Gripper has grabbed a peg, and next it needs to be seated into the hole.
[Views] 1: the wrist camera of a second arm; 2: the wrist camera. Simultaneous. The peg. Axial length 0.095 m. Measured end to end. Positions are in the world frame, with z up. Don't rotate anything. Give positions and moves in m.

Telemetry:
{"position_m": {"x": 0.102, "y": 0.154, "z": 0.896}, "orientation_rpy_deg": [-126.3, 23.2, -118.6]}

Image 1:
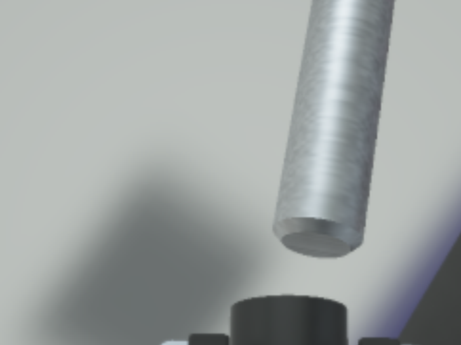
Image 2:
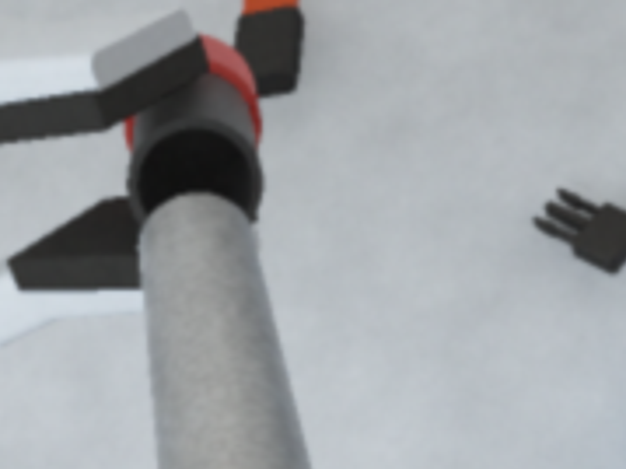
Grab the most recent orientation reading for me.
[-126.3, 23.2, -118.6]
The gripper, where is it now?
{"x": 0.102, "y": 0.154, "z": 0.896}
